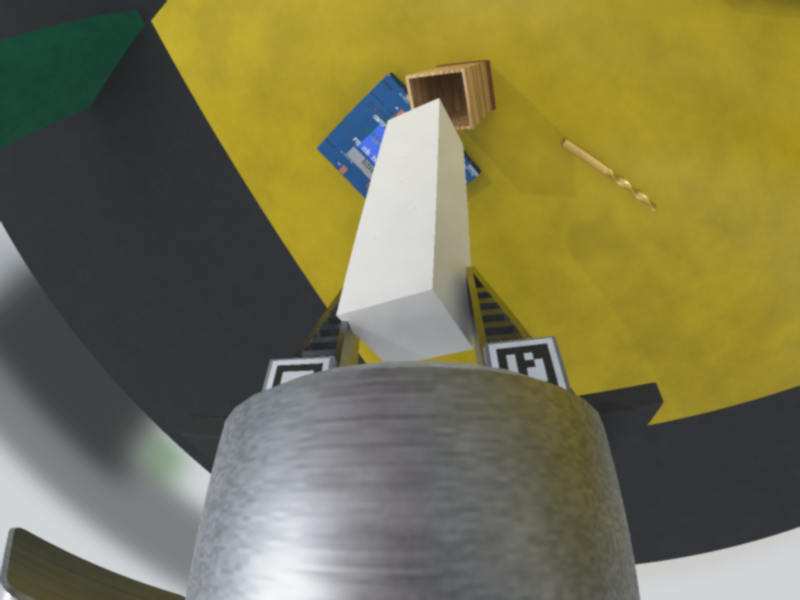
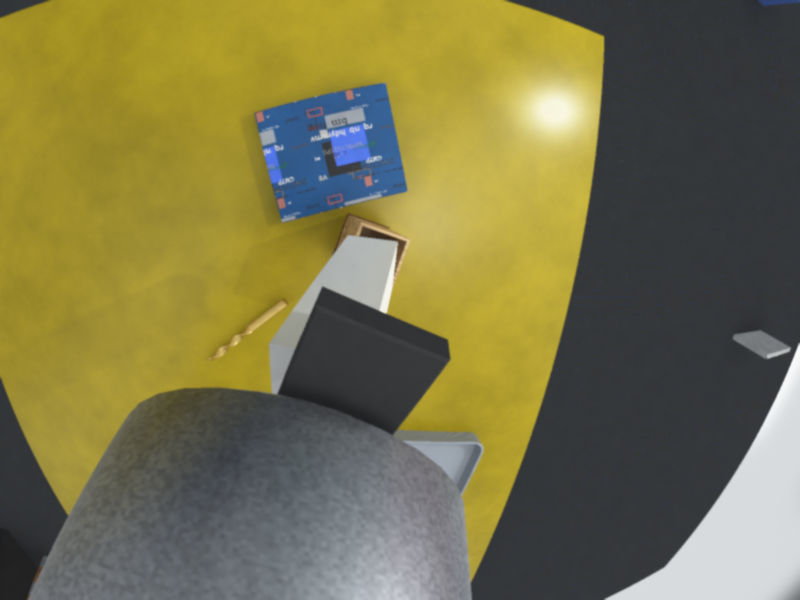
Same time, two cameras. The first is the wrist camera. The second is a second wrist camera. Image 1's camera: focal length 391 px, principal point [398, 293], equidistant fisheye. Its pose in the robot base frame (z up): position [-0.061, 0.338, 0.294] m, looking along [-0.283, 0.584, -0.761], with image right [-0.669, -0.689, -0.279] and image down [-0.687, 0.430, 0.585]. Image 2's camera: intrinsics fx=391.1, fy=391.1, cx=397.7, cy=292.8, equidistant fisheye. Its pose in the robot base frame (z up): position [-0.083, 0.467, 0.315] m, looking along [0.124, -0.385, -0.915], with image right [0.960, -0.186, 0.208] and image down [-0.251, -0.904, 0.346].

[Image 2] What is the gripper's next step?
Swing the held insert's tail end 18° to the right and 7° toward the top of the picture, pivoting on its tip. Turn it 15° clockwise, as seen from its tail end. Move the held insert 10.2 mm to the right and 3.1 mm toward the bottom of the picture. Then push it straight in.
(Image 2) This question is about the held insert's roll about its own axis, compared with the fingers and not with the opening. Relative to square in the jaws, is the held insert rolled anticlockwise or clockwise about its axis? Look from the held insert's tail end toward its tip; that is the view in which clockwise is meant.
anticlockwise
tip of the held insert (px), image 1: [426, 132]
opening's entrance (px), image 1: [439, 101]
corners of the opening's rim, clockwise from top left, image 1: [408, 78], [461, 71], [470, 125], [418, 129]
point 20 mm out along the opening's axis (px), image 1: [428, 107]
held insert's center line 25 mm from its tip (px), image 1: [423, 156]
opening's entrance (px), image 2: [377, 256]
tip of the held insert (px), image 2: [370, 262]
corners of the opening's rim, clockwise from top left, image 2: [362, 225], [407, 241], [390, 285], [346, 271]
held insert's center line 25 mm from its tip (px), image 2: [363, 277]
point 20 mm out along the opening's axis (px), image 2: [383, 262]
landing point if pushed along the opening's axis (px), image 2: [361, 252]
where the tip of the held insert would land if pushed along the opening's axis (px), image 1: [443, 119]
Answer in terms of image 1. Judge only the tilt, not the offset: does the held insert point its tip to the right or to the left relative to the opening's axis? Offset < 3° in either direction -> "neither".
left
